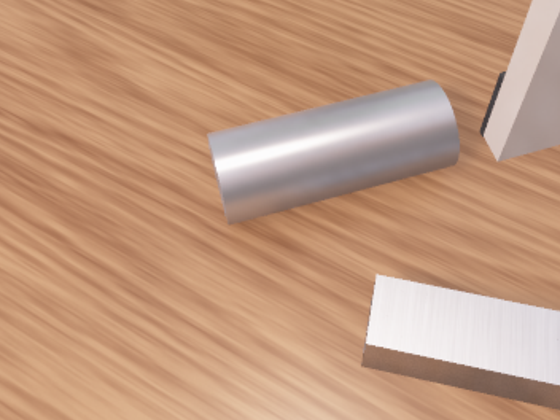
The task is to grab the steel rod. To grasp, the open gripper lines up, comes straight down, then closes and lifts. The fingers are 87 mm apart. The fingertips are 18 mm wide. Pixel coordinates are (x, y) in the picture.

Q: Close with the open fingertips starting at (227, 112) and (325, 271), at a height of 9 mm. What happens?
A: It swings in the fingers, since they grip too far from its center of mass.
